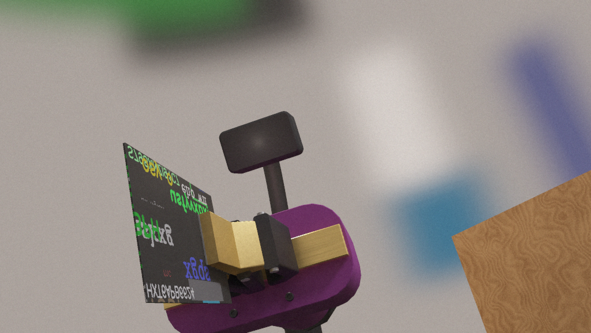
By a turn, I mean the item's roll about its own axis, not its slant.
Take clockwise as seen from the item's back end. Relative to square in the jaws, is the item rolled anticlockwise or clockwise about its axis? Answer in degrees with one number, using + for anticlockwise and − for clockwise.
1

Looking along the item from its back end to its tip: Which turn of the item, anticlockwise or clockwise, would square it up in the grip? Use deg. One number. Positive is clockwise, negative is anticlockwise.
1

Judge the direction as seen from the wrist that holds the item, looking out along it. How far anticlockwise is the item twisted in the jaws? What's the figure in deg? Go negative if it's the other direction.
1

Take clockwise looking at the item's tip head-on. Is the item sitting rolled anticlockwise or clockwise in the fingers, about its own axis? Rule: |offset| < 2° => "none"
none
